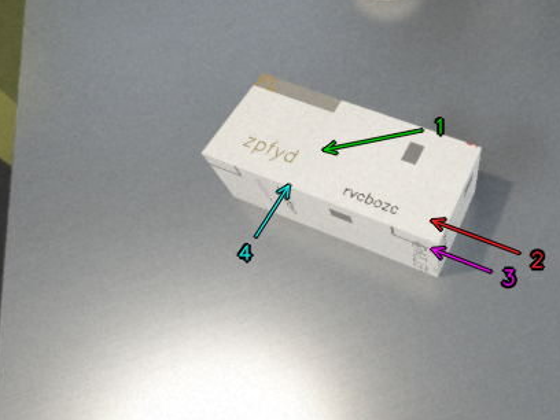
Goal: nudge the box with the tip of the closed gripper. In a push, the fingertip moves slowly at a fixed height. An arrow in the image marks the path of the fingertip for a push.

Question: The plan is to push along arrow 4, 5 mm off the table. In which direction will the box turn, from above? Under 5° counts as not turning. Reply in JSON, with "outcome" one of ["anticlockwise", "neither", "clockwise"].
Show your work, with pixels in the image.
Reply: The push goes from [255, 236] to [288, 185].
In the image, it goes mostly up.
The center of mass is at [348, 173]. Projected to the push's height, it's at [353, 190].
The push's line passes left of the center of mass.
Pushing up, left of the center of mass, turns it clockwise.
Answer: {"outcome": "clockwise"}
